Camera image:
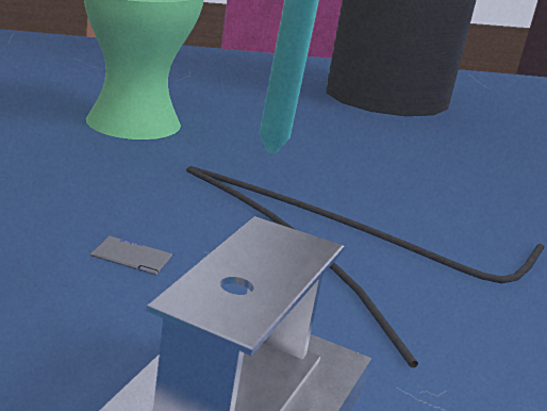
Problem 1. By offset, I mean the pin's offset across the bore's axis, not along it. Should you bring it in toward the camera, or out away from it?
Out away from it
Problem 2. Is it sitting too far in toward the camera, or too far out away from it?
Too far in toward the camera
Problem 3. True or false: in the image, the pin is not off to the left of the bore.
True
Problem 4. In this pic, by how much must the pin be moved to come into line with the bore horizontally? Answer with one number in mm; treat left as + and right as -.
+3.0 mm
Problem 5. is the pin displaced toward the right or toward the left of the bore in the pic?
toward the right
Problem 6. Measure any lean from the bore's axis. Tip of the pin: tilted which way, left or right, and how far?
2° to the left
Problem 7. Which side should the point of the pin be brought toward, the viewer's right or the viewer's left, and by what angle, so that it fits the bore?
The viewer's right, 2°
